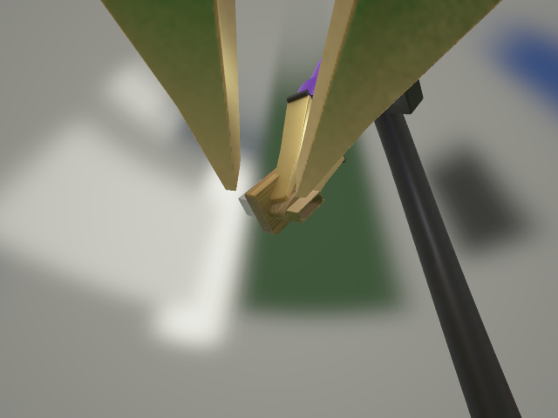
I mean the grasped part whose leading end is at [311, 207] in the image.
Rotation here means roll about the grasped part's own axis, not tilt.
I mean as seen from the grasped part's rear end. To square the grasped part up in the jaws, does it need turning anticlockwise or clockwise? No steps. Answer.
clockwise
